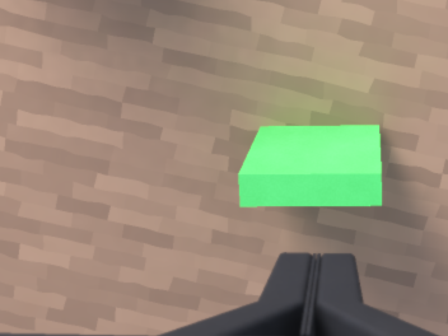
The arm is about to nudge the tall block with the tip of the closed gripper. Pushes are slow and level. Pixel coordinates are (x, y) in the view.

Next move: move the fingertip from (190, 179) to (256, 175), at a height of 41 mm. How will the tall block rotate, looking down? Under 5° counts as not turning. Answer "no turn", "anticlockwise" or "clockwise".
no turn

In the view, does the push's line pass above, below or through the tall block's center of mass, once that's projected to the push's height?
Through it

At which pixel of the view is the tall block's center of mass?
(315, 162)
